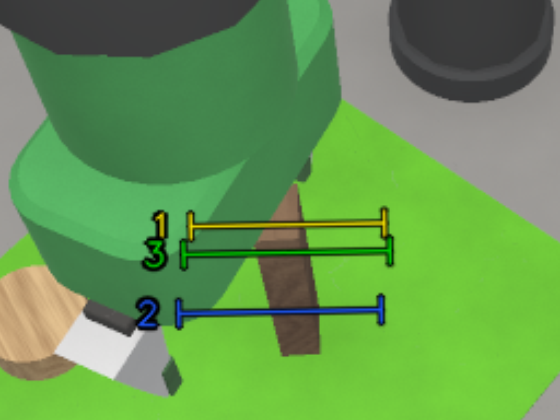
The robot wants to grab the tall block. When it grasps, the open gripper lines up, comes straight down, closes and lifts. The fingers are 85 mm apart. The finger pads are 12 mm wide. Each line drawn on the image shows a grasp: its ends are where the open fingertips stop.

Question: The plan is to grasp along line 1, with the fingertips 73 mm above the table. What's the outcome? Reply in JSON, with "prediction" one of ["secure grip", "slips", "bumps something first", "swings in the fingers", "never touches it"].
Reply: {"prediction": "secure grip"}
